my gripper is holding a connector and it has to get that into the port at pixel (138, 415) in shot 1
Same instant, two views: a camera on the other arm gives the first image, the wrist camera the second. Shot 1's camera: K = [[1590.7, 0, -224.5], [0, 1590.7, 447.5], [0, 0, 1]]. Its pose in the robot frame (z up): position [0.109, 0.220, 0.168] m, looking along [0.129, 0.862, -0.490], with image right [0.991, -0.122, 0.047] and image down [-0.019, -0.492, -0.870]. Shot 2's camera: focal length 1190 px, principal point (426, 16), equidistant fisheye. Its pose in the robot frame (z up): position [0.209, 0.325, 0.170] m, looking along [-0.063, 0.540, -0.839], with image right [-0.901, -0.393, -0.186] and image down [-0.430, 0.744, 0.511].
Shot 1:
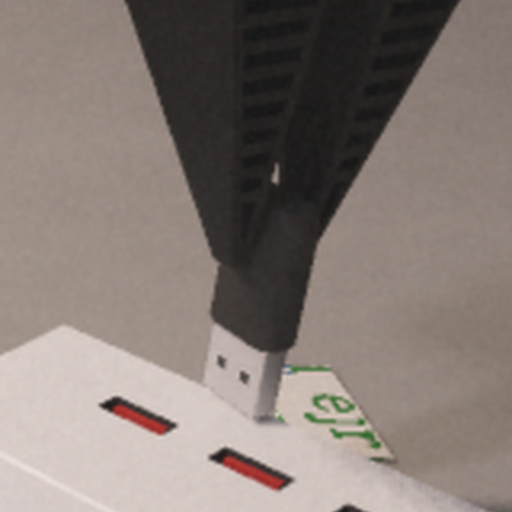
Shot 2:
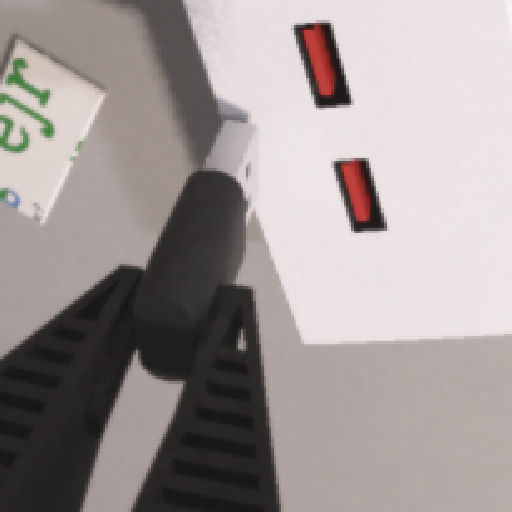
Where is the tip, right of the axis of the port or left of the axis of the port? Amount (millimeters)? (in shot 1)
15 mm right
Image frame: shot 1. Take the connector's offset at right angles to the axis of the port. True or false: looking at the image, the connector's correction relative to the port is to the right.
False
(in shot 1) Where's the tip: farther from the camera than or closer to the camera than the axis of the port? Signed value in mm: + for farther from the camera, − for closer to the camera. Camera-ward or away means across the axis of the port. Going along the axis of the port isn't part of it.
+7
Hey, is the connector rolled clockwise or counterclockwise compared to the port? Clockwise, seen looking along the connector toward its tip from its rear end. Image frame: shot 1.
Clockwise
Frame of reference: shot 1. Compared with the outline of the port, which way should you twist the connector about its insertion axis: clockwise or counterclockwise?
Twist it counterclockwise.
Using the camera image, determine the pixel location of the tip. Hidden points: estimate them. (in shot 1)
(238, 398)
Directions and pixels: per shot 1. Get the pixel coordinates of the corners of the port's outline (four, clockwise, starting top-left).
(96, 405), (115, 395), (180, 425), (161, 436)
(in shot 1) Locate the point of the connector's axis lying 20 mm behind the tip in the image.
(260, 284)
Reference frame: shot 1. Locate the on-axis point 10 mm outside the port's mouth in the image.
(145, 359)
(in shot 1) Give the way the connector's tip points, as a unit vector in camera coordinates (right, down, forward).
[-0.01, 0.84, 0.54]
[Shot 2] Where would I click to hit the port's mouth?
(360, 196)
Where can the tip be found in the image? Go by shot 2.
(241, 158)
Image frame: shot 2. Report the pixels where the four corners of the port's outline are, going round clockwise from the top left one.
(330, 160), (368, 157), (388, 230), (352, 233)
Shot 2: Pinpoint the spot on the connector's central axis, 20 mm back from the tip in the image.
(199, 258)
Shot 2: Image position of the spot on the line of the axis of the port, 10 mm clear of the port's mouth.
(347, 246)
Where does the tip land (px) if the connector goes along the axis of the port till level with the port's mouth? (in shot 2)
(244, 152)
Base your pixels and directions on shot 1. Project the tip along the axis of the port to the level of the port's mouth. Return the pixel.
(236, 405)
